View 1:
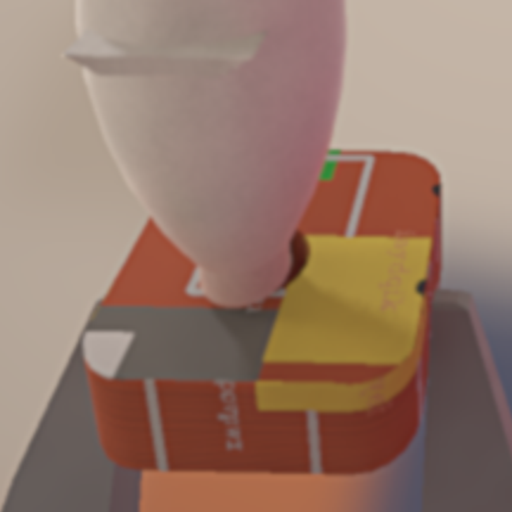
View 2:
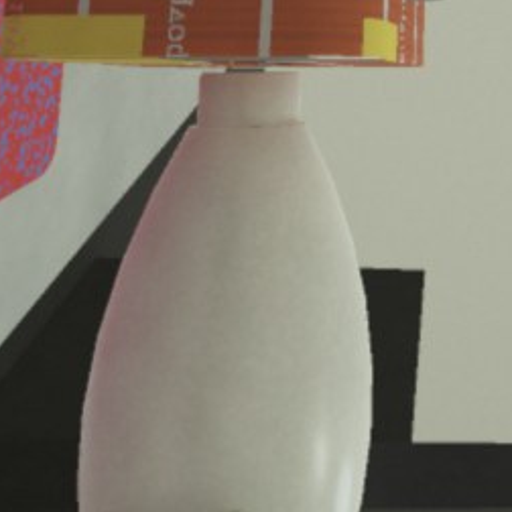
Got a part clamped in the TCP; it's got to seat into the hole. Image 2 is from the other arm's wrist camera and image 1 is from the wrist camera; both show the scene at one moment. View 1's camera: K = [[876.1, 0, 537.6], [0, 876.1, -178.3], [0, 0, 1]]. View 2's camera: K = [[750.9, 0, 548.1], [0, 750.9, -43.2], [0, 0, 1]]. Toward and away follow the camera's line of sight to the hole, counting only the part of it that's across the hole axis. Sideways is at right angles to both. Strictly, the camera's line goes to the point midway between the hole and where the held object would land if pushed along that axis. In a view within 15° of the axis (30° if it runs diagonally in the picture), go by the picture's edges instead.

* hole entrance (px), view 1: (262, 258)
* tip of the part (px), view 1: (246, 273)
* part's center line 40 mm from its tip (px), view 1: (219, 23)
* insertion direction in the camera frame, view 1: [-0.03, 0.95, 0.32]
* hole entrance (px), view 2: (255, 63)
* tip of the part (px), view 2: (251, 71)
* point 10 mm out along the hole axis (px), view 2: (250, 139)
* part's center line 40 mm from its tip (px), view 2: (235, 407)
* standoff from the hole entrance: 1 mm
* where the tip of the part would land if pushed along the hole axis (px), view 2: (252, 62)
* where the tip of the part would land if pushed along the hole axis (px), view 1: (246, 280)
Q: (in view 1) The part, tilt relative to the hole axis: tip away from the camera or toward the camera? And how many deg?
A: toward, 1°
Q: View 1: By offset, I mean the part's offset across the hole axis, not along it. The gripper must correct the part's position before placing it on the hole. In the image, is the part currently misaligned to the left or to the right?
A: To the left
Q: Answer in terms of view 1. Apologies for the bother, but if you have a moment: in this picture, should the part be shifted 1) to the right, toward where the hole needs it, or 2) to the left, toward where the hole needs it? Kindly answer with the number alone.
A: 1
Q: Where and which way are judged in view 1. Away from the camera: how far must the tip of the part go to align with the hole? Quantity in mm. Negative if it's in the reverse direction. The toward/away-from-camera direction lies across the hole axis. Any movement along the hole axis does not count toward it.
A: 3
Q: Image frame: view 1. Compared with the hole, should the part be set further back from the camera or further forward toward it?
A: Further back
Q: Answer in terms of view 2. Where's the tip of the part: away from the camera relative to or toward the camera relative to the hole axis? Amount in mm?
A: toward, 4 mm
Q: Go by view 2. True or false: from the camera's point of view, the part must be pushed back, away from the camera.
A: True
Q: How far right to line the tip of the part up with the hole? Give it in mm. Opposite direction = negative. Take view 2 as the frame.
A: 0
